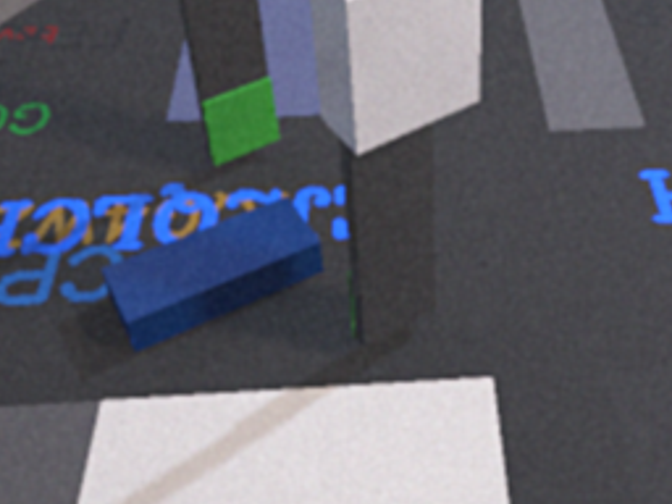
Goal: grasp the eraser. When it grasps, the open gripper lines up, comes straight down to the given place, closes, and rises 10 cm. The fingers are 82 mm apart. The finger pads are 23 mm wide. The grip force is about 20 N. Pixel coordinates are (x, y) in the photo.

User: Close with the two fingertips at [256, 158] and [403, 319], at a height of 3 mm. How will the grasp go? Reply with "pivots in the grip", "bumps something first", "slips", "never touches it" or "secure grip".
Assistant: secure grip
